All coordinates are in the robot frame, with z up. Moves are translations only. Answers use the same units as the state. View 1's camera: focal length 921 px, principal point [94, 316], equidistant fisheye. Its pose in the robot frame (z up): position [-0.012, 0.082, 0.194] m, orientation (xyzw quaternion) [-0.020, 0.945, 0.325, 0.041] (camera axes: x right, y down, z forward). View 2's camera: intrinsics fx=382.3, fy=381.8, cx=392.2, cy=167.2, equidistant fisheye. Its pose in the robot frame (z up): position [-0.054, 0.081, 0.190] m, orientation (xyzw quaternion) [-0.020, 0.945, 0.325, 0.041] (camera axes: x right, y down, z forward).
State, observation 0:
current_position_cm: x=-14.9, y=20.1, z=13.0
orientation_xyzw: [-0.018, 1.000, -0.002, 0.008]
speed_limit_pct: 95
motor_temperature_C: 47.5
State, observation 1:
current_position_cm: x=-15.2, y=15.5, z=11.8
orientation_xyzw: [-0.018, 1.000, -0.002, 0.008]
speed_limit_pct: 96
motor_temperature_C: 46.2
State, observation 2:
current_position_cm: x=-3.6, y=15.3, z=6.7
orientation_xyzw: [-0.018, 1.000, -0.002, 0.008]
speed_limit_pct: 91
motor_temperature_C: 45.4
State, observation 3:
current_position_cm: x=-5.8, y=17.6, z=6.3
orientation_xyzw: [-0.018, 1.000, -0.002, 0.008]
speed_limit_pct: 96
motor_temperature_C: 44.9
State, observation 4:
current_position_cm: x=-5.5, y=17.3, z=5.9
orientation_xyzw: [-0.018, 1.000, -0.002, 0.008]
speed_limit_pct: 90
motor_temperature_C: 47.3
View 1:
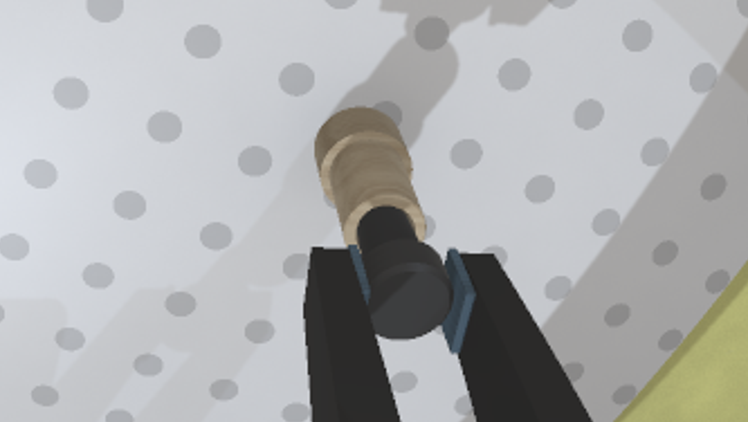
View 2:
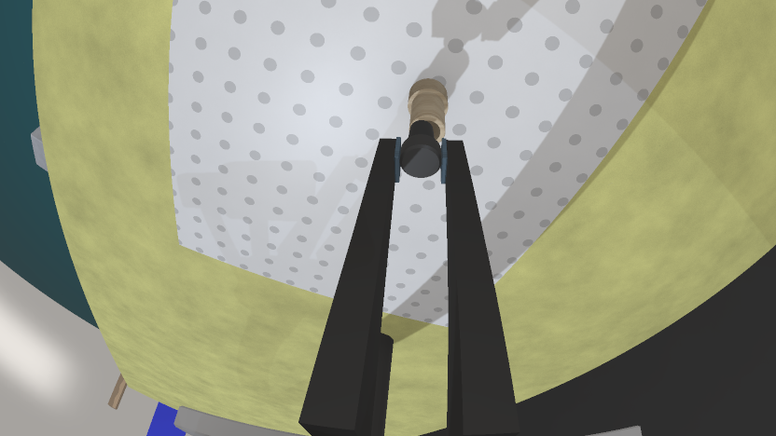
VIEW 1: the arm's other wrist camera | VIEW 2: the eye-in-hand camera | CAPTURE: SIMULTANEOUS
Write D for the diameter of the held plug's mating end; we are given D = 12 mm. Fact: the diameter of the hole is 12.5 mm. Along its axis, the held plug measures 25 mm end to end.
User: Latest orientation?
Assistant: [-0.018, 1.000, -0.002, 0.008]

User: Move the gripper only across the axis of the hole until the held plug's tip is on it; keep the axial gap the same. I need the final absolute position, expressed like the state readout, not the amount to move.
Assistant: x=-5.8, y=17.8, z=5.9
